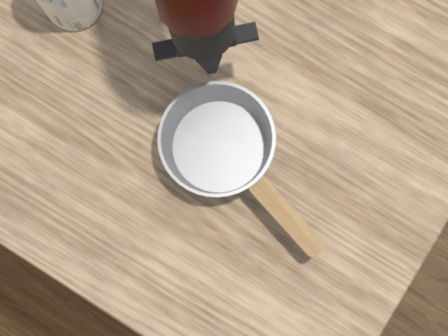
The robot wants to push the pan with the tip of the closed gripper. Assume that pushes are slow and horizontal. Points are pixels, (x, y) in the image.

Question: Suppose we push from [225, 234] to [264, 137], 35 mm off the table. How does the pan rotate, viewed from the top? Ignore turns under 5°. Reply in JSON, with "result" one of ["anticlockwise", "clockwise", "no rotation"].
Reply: {"result": "anticlockwise"}
